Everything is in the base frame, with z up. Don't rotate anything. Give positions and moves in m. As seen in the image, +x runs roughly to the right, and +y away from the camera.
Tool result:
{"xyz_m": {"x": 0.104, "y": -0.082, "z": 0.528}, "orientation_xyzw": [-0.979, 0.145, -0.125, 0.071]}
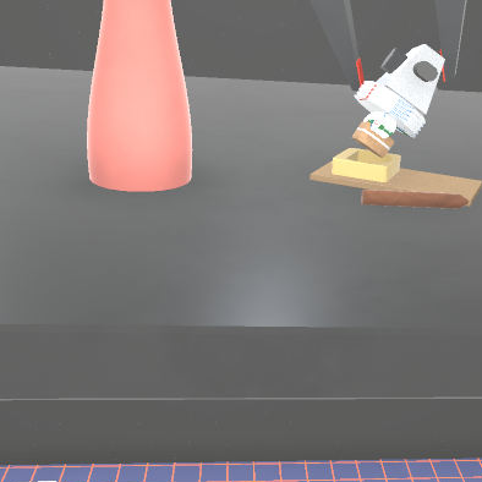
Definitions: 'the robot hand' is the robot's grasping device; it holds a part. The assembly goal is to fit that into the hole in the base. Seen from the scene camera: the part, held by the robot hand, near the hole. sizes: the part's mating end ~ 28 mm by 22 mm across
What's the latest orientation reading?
[-0.979, 0.145, -0.125, 0.071]
